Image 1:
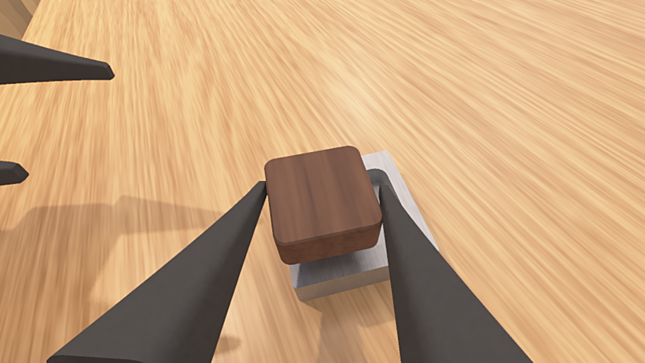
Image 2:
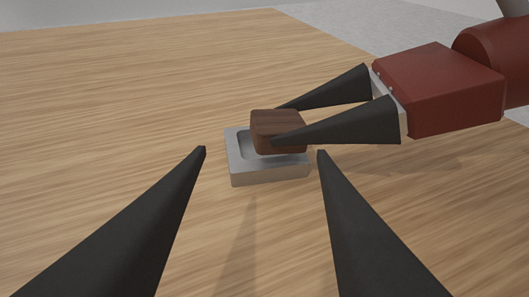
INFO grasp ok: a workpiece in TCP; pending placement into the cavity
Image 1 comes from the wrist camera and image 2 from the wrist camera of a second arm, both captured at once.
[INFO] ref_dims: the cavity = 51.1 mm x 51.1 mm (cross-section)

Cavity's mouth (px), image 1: (354, 208)
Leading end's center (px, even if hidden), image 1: (321, 214)
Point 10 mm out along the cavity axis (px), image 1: (354, 197)
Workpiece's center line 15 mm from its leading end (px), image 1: (320, 197)
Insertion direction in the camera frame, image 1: [0.10, 0.65, 0.76]
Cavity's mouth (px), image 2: (263, 141)
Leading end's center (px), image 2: (276, 140)
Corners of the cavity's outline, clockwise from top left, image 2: (235, 130), (281, 125), (293, 154), (241, 160)
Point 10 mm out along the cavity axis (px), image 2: (263, 133)
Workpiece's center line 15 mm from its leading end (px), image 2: (278, 126)
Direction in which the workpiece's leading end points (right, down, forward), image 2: [-0.07, 0.83, 0.56]
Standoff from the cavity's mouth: 14.8 mm
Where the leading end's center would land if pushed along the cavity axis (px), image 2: (276, 152)
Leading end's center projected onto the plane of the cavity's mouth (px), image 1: (324, 229)
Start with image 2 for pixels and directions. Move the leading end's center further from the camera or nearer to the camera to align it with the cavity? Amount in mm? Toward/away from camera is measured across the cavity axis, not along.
16.9 mm further
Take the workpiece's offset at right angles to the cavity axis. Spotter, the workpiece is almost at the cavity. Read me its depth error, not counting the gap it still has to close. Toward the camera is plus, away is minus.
+16.9 mm
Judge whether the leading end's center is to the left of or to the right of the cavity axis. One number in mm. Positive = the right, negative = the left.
13.4
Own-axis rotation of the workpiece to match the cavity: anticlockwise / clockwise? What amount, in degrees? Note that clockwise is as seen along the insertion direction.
0.5 degrees anticlockwise
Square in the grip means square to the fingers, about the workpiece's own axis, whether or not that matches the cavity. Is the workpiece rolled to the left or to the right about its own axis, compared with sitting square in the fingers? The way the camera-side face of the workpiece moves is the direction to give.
Right
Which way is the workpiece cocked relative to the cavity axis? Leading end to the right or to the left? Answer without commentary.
Left
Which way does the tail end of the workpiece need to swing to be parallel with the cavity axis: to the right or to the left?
Left
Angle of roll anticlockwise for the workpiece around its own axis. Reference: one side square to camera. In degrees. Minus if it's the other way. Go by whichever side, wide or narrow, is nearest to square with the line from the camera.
16.9
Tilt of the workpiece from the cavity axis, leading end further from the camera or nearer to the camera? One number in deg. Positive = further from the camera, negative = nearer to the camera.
-4.1
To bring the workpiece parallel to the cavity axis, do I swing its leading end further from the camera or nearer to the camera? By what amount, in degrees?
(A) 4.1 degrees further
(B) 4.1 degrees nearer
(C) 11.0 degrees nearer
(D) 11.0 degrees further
A
